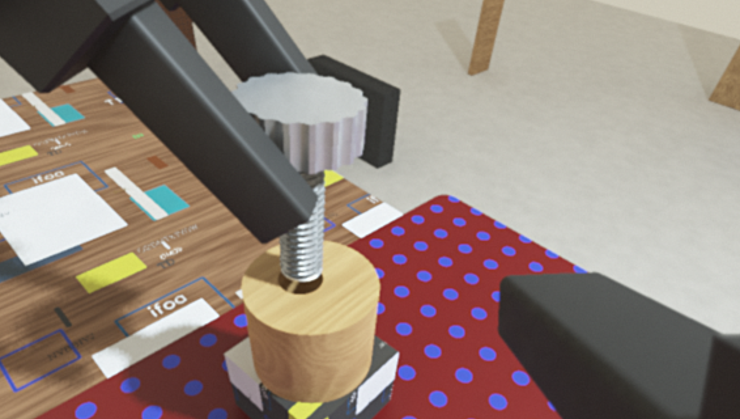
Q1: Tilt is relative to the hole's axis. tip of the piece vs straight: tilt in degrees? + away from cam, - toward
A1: -2.1°

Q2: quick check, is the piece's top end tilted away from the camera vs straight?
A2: yes
